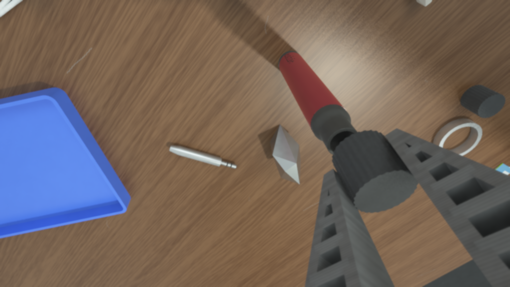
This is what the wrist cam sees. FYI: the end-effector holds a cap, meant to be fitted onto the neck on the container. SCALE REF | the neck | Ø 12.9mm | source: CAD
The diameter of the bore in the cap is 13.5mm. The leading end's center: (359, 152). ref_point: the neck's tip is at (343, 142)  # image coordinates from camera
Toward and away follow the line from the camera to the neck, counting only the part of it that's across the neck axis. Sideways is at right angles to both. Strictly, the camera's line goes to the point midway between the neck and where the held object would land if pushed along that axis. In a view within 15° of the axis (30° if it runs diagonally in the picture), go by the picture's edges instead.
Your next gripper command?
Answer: Swing the cap's rear end 7° towards the camera, pivoting on its leading end. Move the cap 0.26 cm left and 0.14 cm away from the camera. Then guide it straight on.
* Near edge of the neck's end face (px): (335, 131)
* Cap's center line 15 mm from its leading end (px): (380, 185)
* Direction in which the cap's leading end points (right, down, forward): [-0.14, -0.65, 0.75]
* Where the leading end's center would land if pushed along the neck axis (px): (347, 136)
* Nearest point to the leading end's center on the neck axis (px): (354, 158)
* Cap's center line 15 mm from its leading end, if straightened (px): (379, 181)
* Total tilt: 7°
